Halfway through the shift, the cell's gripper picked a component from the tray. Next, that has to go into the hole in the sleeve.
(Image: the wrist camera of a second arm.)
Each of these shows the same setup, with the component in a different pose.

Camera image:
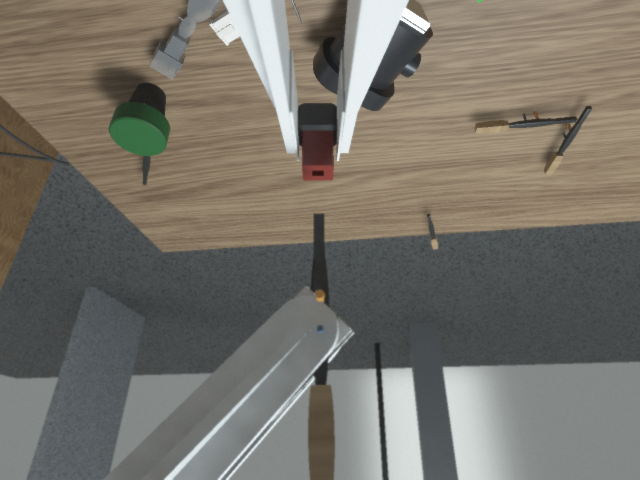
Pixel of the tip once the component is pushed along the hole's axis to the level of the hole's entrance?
[318, 173]

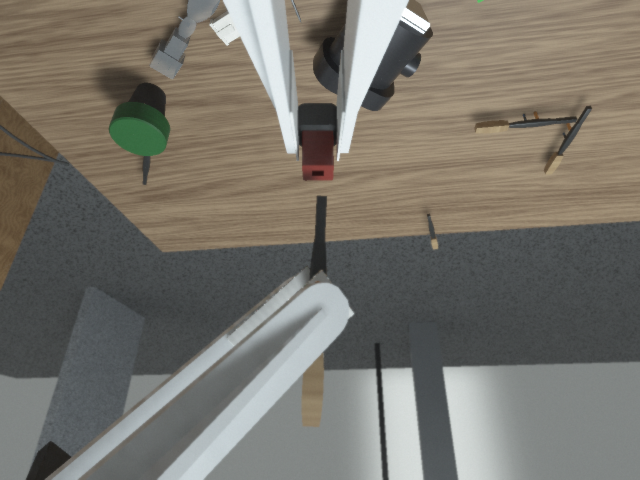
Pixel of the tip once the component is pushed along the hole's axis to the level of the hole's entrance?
[321, 174]

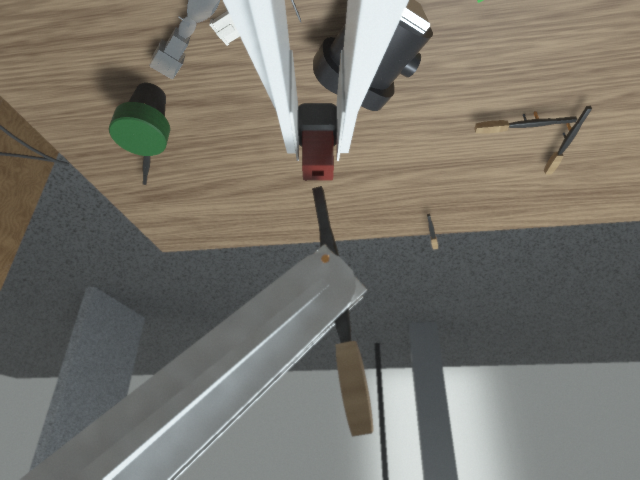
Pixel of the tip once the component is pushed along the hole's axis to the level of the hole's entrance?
[317, 178]

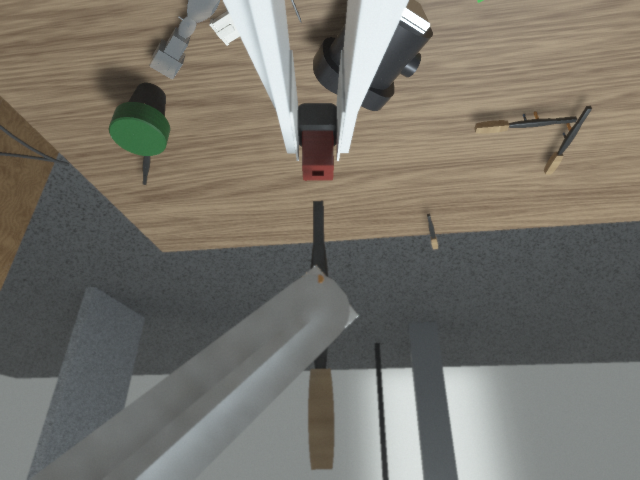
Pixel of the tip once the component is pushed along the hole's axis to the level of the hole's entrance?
[317, 173]

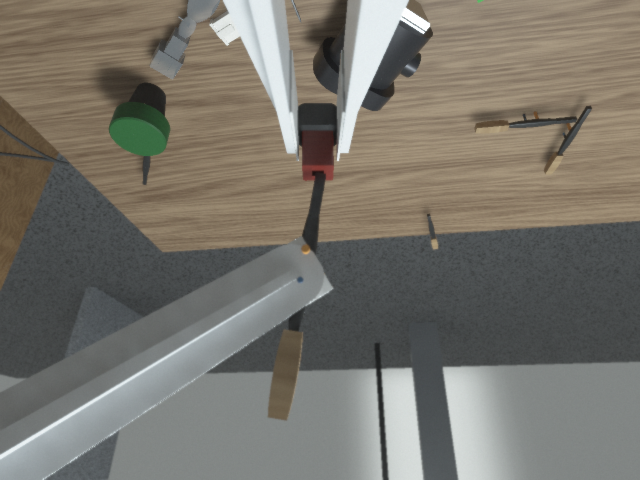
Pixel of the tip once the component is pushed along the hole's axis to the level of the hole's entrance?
[321, 173]

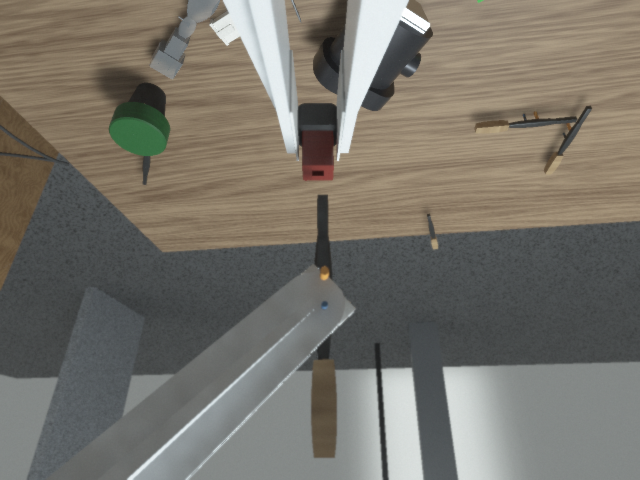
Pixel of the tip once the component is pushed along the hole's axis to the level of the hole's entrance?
[322, 173]

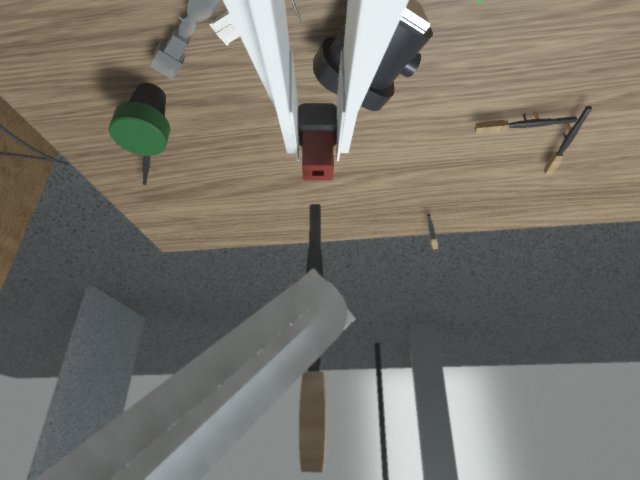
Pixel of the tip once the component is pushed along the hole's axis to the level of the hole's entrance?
[315, 174]
